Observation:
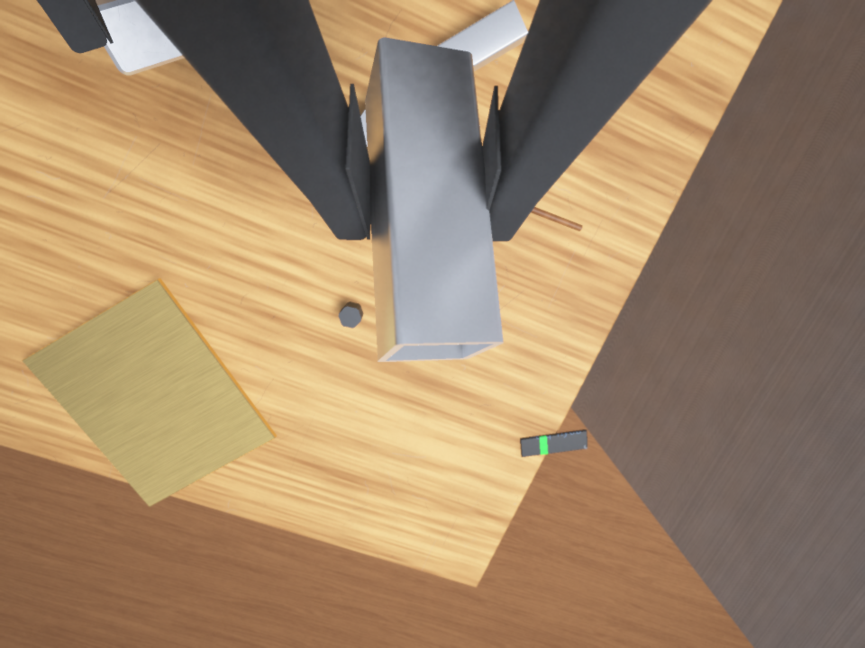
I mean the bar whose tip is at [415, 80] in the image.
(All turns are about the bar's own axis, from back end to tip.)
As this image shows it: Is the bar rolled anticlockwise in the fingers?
No

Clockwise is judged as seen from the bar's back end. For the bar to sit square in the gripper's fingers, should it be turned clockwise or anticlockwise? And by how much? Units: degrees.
Anticlockwise, 16 degrees

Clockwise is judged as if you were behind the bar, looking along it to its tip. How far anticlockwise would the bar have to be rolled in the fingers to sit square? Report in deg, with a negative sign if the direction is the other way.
16
